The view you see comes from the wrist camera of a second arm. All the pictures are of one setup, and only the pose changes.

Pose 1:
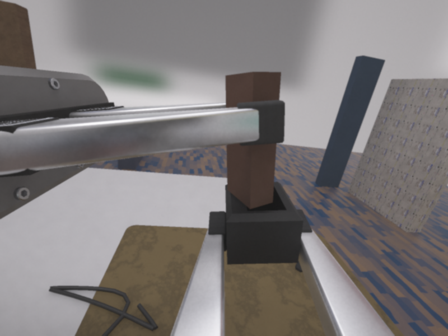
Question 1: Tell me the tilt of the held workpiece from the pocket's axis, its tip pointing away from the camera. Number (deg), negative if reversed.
0.0

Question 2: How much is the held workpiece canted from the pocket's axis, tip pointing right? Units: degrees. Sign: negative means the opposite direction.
0.0

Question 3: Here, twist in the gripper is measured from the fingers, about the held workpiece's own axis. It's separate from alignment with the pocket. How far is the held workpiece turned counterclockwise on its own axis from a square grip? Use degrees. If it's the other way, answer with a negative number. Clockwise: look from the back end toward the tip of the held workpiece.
25.9

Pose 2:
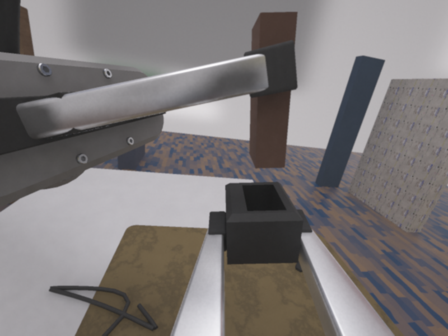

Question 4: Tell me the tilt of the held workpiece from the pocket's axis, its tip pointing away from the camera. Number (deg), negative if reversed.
0.0

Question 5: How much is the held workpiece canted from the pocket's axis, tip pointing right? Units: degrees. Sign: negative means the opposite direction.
0.0

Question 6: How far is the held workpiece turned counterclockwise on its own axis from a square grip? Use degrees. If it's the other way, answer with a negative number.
15.1

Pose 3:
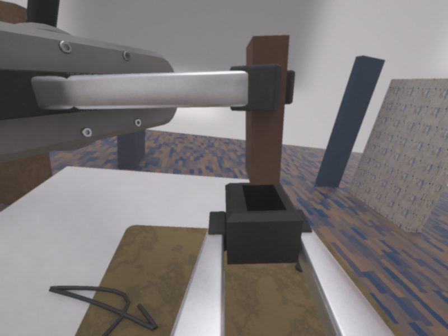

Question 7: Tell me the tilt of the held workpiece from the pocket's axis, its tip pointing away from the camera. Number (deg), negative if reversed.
-0.1

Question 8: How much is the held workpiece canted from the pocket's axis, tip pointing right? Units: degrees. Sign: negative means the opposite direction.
0.4

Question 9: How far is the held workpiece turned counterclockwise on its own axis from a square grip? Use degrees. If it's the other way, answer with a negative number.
25.2

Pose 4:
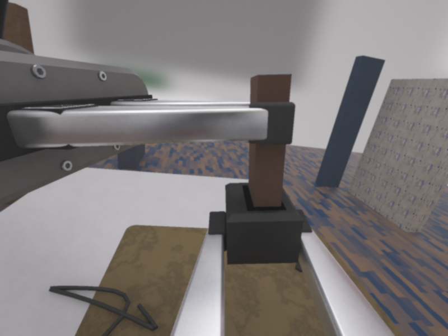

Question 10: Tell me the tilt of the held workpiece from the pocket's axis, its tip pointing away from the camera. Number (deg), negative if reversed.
0.0

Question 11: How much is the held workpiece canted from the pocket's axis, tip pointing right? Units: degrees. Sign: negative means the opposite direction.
0.0

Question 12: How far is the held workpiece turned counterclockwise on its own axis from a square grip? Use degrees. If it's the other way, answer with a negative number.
11.4

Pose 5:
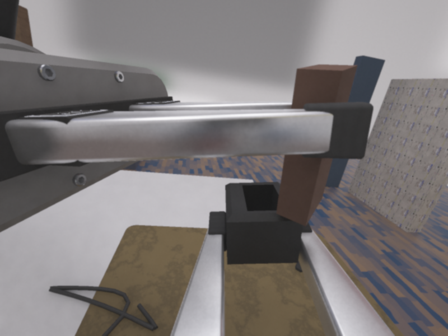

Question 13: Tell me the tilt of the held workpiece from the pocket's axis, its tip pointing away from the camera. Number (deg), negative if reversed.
8.3

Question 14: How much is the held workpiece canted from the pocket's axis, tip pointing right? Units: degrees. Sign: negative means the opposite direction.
-3.0

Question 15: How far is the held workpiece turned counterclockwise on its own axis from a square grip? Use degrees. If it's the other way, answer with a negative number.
-22.9

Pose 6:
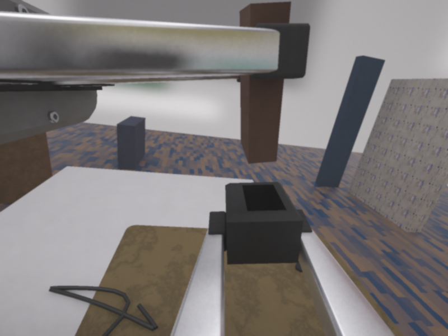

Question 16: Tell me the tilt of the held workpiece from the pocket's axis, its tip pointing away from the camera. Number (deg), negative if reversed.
11.3

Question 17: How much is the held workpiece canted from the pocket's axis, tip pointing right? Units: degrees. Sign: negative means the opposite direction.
-0.3

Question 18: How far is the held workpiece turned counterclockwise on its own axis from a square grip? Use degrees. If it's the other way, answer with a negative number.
-0.2

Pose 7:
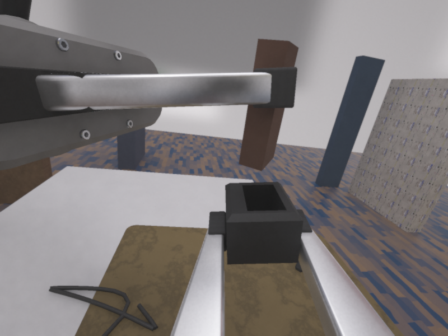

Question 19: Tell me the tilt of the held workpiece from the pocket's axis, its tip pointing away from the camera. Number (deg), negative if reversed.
4.1

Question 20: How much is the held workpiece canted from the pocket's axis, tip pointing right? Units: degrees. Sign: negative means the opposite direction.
-8.4

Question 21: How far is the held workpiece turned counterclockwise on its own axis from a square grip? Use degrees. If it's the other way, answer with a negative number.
-13.4

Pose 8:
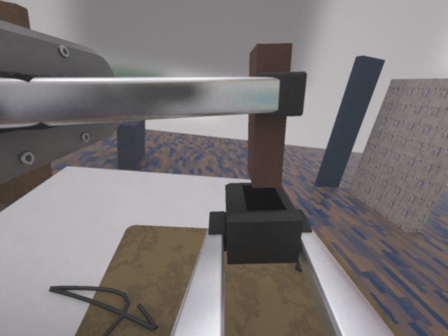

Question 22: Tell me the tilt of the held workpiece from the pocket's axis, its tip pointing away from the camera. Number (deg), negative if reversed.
0.0

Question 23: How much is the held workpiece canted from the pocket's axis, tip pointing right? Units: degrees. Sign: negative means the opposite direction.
0.0

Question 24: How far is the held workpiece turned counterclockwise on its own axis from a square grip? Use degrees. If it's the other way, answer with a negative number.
0.0
